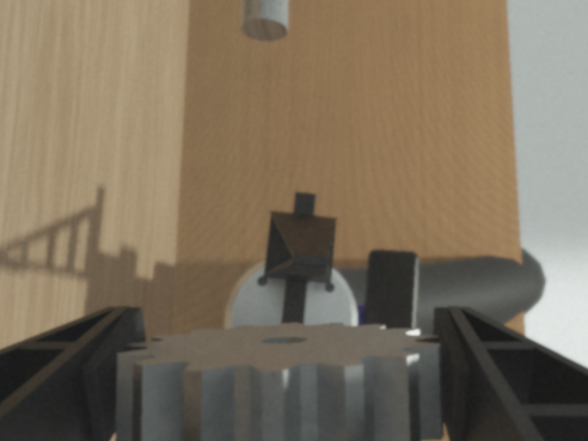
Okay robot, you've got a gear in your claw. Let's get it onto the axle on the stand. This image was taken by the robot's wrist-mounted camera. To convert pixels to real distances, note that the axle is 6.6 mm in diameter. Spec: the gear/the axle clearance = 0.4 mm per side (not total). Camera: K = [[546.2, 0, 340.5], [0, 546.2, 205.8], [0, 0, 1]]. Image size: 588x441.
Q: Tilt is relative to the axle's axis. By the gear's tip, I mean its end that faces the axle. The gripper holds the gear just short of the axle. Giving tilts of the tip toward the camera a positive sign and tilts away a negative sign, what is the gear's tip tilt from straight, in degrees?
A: +4.7°
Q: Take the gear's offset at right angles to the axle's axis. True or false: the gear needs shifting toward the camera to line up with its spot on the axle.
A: True
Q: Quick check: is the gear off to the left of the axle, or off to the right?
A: It's off to the right.
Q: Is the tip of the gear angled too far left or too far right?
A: Too far left
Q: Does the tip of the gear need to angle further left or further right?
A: Further right
